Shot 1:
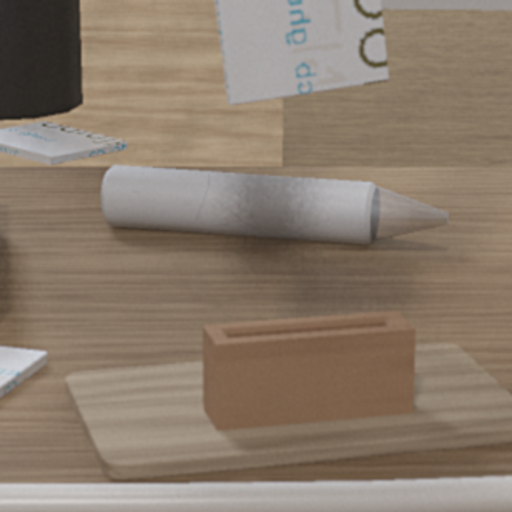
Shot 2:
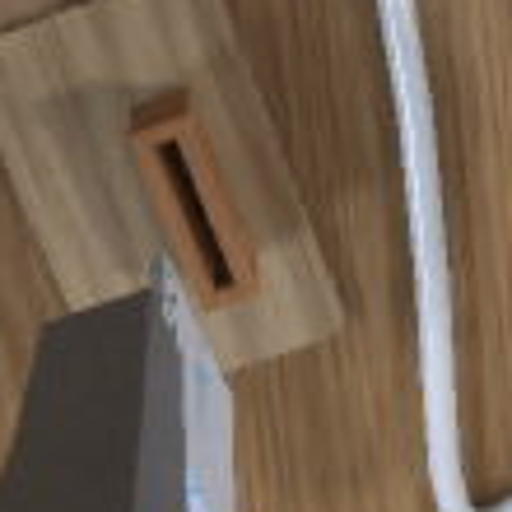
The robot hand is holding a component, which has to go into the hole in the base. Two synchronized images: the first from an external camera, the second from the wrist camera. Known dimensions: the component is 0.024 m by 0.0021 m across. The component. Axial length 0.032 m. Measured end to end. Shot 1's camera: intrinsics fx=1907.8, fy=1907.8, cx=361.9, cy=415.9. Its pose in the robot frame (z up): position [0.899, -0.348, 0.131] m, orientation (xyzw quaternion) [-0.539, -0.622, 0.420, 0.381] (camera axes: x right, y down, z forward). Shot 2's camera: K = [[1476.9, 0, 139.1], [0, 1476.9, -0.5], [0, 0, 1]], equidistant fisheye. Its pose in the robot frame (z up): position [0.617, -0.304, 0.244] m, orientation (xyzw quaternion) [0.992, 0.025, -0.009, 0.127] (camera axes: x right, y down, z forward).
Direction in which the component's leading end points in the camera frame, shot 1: [0.10, 0.94, 0.33]
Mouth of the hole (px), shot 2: x=195, y=217
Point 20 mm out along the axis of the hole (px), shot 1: x=310, y=199
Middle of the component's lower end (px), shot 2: x=192, y=329
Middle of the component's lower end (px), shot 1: x=308, y=92
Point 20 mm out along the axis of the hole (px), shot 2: x=197, y=273
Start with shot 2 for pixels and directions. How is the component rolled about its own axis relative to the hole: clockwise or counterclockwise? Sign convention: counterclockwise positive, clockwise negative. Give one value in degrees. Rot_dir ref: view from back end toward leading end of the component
0
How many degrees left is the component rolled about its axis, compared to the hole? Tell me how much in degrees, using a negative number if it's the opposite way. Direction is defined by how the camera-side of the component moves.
0
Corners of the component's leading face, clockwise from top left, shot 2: x=149, y=257, x=165, y=252, x=232, y=397, x=217, y=401
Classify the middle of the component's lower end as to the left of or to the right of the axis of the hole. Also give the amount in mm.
Left, 0.8 mm
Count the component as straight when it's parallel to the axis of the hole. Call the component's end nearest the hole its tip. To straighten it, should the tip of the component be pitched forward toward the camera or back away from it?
The tip should be pitched back away from the camera.
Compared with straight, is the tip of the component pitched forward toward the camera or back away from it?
The tip is pitched forward toward the camera.
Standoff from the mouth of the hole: 35.9 mm
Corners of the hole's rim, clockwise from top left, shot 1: x=226, y=329, x=384, y=317, x=391, y=324, x=231, y=336
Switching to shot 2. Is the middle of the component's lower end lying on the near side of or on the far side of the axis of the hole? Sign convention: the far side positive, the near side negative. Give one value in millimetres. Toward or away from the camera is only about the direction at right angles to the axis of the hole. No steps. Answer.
0.5
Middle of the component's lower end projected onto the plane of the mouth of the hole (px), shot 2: x=190, y=220
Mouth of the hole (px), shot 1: x=309, y=327
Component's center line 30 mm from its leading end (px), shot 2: x=189, y=481
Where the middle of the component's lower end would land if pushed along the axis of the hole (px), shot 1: x=306, y=325
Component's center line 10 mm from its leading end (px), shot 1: x=301, y=23
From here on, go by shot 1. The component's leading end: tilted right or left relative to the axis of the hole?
Right
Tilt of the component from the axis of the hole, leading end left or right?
Right
